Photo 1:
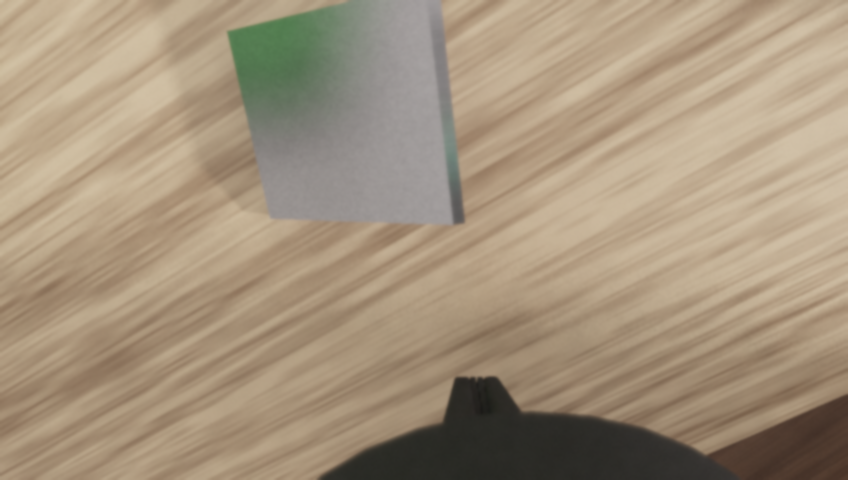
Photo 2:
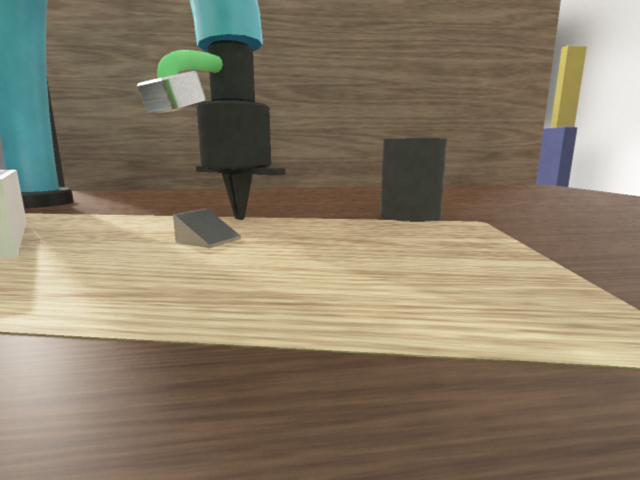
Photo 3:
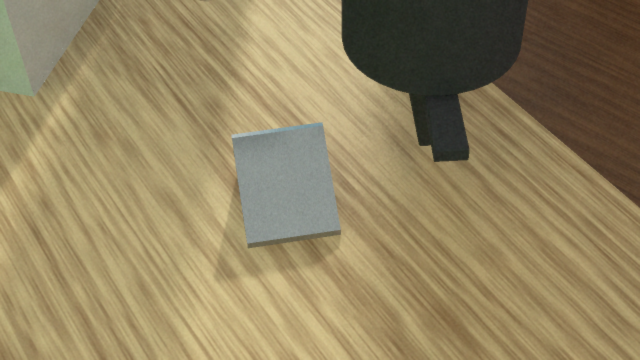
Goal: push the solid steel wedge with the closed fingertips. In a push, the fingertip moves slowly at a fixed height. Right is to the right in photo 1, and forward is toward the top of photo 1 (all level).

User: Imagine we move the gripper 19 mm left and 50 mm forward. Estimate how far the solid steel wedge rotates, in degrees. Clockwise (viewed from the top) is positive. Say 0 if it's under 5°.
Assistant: 0
